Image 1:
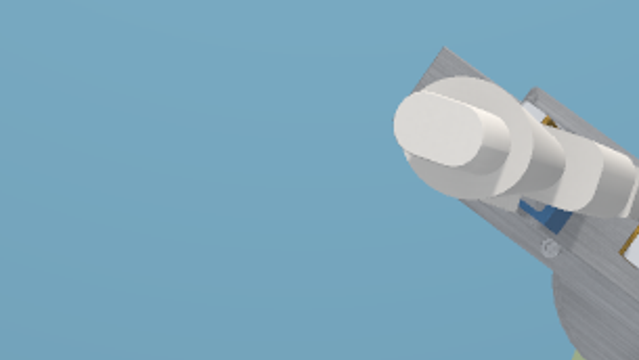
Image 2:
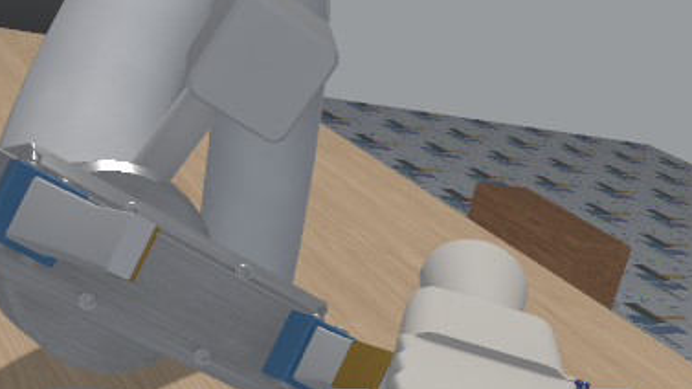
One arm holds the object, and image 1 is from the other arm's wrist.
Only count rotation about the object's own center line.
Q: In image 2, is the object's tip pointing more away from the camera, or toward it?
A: Away
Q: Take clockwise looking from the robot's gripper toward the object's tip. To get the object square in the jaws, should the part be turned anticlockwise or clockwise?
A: Anticlockwise
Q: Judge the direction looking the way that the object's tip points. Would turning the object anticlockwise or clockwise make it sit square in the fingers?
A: Anticlockwise
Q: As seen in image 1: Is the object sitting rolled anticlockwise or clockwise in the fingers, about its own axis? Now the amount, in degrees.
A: Anticlockwise, 17 degrees
